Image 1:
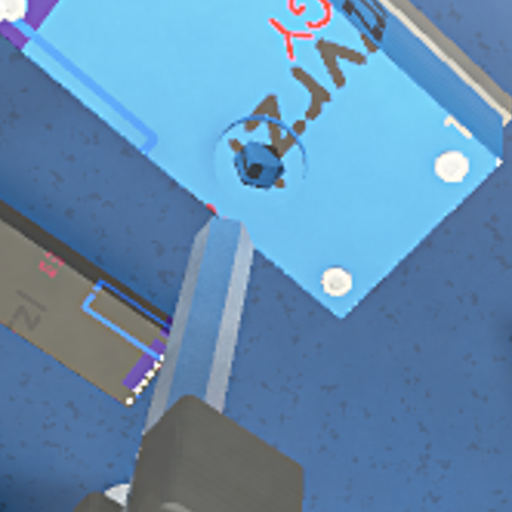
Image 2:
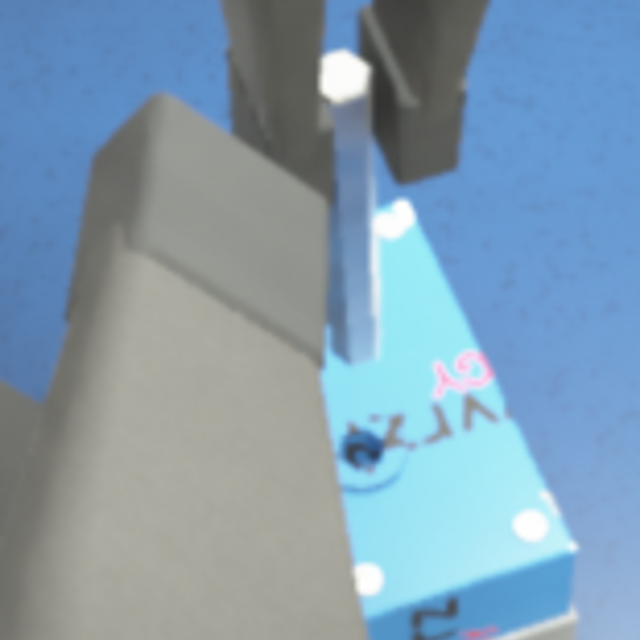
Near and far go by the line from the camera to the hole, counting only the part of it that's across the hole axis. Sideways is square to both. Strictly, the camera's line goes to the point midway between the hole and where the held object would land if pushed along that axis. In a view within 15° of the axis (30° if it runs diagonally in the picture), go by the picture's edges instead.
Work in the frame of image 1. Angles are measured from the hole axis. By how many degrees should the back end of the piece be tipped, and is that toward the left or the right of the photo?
6°, toward the left.
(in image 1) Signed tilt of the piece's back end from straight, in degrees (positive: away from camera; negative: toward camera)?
+4°
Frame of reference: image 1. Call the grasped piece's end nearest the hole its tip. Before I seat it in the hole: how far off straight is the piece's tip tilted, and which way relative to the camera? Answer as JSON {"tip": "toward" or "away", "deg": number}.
{"tip": "toward", "deg": 4}
